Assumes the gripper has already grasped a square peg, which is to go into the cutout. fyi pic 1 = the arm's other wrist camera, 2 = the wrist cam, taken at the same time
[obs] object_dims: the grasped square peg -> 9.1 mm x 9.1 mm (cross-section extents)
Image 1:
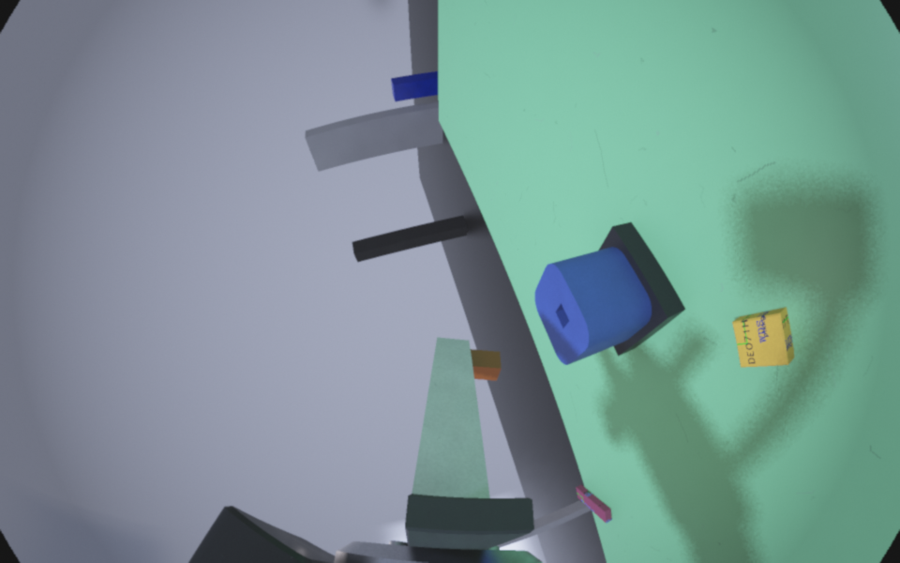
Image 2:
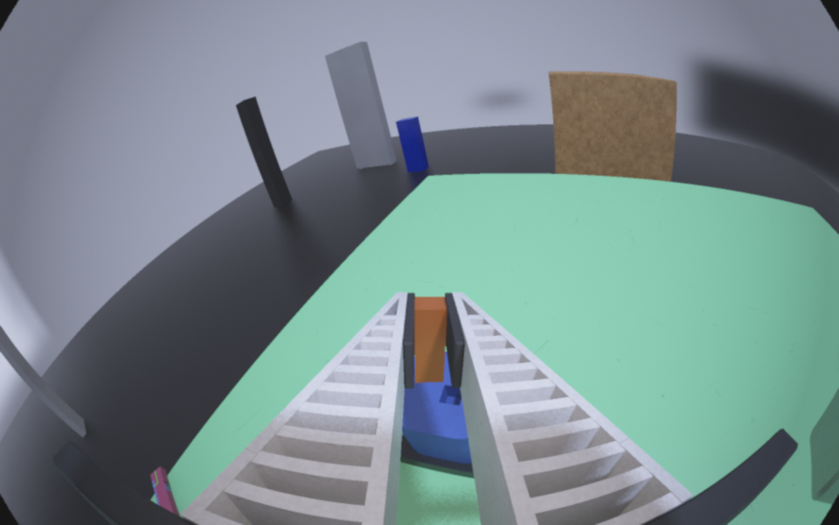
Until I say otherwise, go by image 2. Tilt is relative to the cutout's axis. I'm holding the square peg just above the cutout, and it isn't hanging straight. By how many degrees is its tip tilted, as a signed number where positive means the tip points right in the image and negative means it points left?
-14.6°
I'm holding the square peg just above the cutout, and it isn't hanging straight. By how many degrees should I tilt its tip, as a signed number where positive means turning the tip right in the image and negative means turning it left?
14.6°
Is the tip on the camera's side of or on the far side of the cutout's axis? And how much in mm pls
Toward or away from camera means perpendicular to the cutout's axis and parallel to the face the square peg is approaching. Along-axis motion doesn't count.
12 mm to the camera's side
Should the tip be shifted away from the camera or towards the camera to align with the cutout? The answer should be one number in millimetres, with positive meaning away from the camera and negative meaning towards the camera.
12
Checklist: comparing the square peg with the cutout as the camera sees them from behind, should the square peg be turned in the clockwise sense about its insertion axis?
Yes
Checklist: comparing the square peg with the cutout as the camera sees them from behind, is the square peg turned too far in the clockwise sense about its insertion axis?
No
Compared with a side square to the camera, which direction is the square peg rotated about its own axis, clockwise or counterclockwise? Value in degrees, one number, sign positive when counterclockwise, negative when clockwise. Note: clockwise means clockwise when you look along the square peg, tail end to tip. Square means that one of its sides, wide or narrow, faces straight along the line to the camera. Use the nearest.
2.3
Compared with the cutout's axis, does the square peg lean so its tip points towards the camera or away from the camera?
towards
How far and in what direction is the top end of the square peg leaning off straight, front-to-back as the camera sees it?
15.8° away from the camera
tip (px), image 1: [498, 366]
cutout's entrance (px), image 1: [562, 316]
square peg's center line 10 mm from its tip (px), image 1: [475, 364]
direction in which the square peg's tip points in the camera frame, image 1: [0.99, 0.11, 0.03]
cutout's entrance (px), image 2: [451, 395]
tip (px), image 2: [429, 374]
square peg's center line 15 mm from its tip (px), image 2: [429, 335]
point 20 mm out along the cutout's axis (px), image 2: [445, 371]
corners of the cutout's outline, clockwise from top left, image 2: [444, 384], [464, 387], [459, 405], [438, 402]
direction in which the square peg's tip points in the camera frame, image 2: [0.00, 0.96, 0.29]
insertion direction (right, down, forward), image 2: [0.21, 0.81, 0.55]
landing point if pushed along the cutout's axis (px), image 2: [445, 420]
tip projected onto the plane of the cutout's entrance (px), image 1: [573, 340]
